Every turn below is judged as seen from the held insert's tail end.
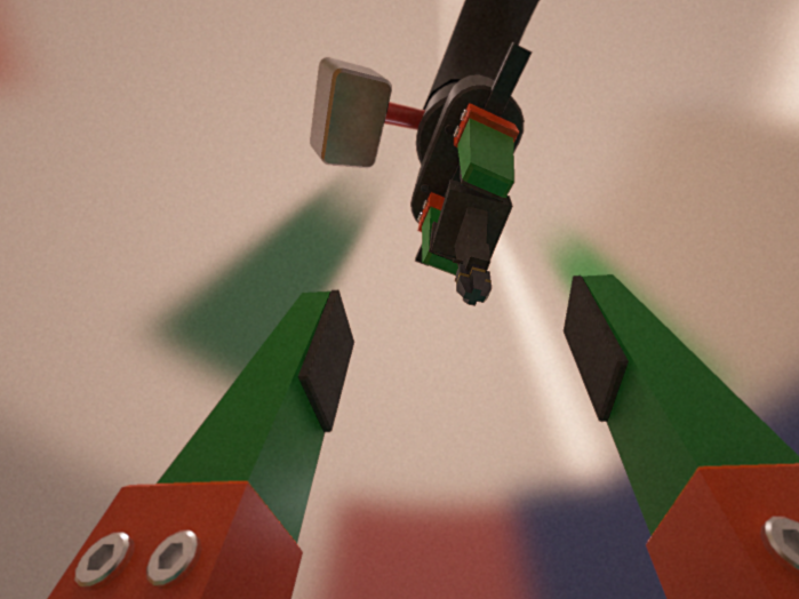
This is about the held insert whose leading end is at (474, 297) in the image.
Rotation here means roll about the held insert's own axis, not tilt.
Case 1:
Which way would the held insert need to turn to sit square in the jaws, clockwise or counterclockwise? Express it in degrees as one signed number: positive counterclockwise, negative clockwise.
+8
